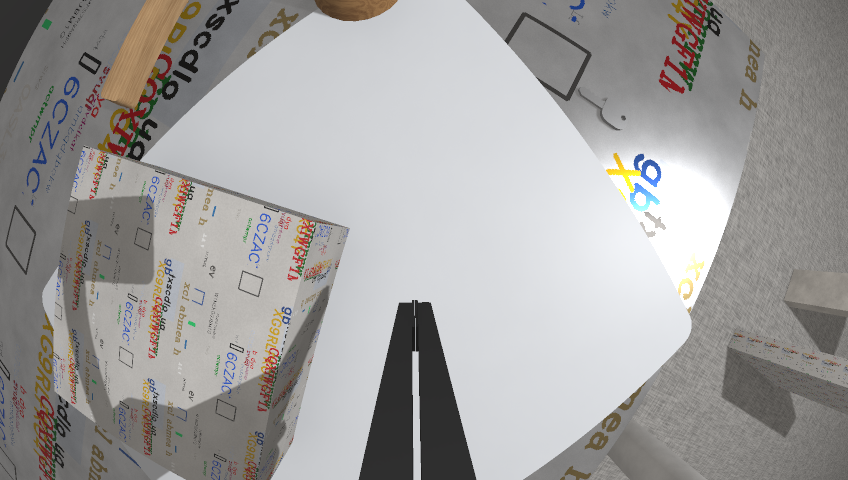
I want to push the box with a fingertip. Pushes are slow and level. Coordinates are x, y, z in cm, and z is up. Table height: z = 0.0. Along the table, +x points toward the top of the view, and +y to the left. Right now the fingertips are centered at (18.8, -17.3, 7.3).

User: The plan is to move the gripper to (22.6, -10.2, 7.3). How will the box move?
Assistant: It slides, and turns counterclockwise by about 15° (seen from above).
